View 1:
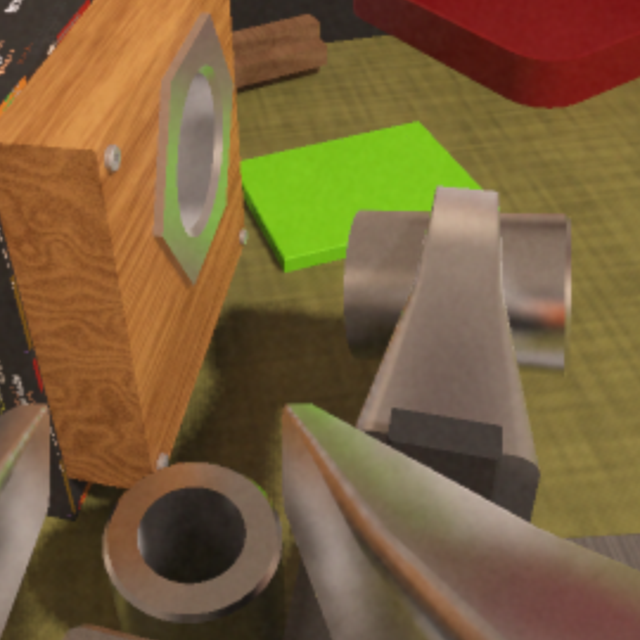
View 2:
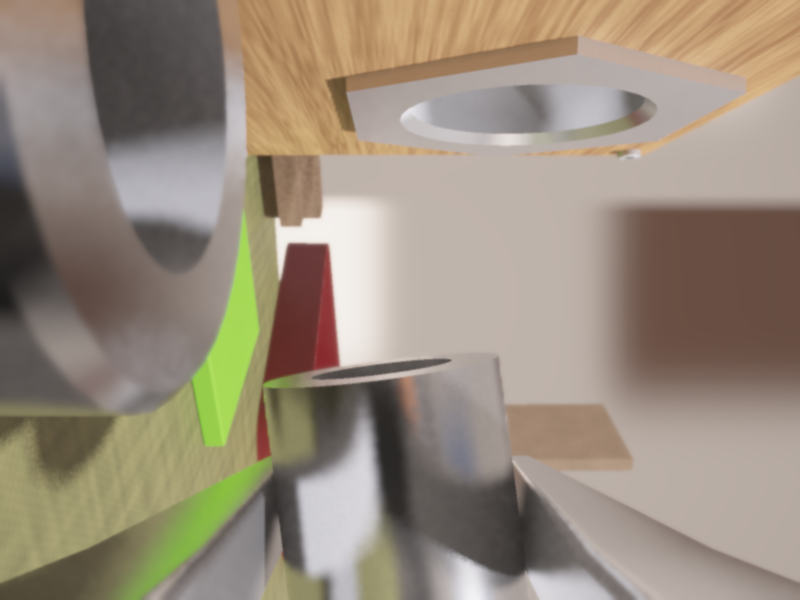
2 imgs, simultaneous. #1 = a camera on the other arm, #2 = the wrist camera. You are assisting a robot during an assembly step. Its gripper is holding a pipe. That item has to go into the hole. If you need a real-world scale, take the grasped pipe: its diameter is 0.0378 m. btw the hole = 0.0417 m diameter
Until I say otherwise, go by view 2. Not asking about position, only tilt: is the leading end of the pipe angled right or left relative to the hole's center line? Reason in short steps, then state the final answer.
Leading end at (381, 368)
30 mm back along its center line: (404, 554)
If it were straight, that would be at (381, 553)
The difference has a component of 23.6 px right
At about 6.19 px/mm, that's 23.6 / 6.19 = 3.8 mm
Its tail end leans asin(3.8 / 30) = 7° that way, so its leading end points left
Answer: Left
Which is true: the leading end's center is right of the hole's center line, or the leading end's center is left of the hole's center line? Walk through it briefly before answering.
Leading end at (381, 368), hole at (524, 120)
Gap along the axis ≈ 43.6 mm
Pushed straight in, it lands at (381, 96)
Its miss has a component of 142.6 px left
Scale that way ≈ 5.85 px/mm
Offset = 142.6 / 5.85 = 24.4 mm
Answer: Left
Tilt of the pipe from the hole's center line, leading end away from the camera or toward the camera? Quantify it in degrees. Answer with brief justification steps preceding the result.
Leading end at (381, 368)
30 mm back along its center line: (404, 554)
If it were straight, that would be at (381, 553)
The difference has a component of 2.4 px toward the camera
At about 2.52 px/mm, that's 2.4 / 2.52 = 1.0 mm
Its tail end leans asin(1.0 / 30) = 2° that way, so its leading end points away from the camera
Answer: Away, 2 degrees
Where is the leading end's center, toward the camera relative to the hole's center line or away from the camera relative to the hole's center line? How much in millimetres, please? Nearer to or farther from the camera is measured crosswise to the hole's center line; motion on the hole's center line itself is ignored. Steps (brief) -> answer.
View 2: leading end at (381, 368), hole at (524, 120)
View 1: leading end at (359, 284), hole at (202, 151)
Let g be the gap along the axis, d the offset away from view 2's camera, and s the offset to the right in view 2
s ≈ -24.4 mm
In view 2 it looks 37.8 mm out along the axis: 0.97 g + 0.23 d + 0.02 s = 37.8
In view 1 it looks 30.4 mm across the axis (down is positive): -0.64 d - 0.77 s = 30.4
Solving: g = 43.8 mm, d = -18.1 mm
Answer: Toward, 18.1 mm
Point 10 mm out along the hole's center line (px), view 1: (238, 154)
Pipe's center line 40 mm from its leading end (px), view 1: (528, 292)
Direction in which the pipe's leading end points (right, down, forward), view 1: [-0.92, -0.01, 0.39]
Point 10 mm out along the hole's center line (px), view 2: (524, 175)
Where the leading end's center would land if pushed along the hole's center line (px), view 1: (194, 265)
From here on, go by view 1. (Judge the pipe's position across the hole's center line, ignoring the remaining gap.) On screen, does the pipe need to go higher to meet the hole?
Yes
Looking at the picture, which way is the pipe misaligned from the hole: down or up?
Down
